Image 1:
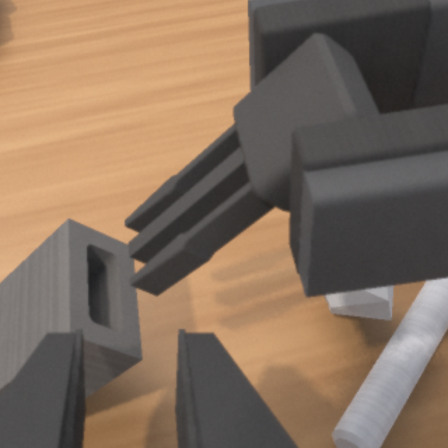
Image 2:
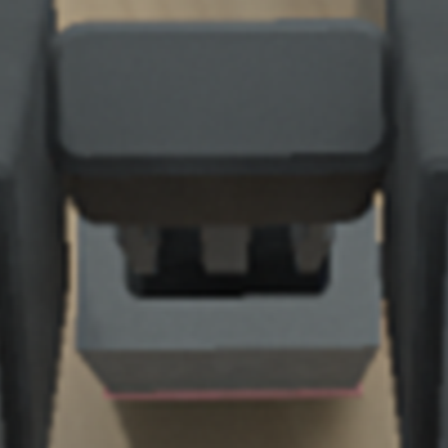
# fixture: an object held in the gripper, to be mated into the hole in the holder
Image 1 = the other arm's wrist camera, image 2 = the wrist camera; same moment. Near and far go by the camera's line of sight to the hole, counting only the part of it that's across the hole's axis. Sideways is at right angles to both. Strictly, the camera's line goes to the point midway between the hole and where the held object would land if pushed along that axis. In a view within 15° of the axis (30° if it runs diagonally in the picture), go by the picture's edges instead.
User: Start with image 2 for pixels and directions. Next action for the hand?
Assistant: It's lined up and straight, so push it straight in.
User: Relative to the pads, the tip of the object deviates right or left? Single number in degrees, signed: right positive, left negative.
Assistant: 0
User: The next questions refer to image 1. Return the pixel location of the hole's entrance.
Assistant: x=104, y=286
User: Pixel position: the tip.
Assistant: x=140, y=257
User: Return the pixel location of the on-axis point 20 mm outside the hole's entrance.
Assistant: x=173, y=230
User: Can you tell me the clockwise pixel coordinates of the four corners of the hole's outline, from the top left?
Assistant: x=86, y=242, x=118, y=255, x=123, y=333, x=89, y=321
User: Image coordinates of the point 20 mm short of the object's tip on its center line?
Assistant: x=216, y=194
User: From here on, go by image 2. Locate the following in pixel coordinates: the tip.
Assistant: x=225, y=233
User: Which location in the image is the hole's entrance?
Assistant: x=227, y=254
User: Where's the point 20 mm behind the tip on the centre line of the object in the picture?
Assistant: x=224, y=186
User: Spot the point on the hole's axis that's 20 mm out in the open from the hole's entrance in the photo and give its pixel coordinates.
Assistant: x=224, y=213
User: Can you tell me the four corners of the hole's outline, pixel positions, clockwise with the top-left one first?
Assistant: x=124, y=211, x=330, y=208, x=332, y=297, x=123, y=300
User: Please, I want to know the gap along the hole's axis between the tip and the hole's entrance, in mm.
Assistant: 10.9
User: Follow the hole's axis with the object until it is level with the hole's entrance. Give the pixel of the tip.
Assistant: x=227, y=254
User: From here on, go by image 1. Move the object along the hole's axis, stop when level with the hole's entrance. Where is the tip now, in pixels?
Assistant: x=104, y=286
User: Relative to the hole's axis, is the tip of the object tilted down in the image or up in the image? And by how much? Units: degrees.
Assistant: 0°
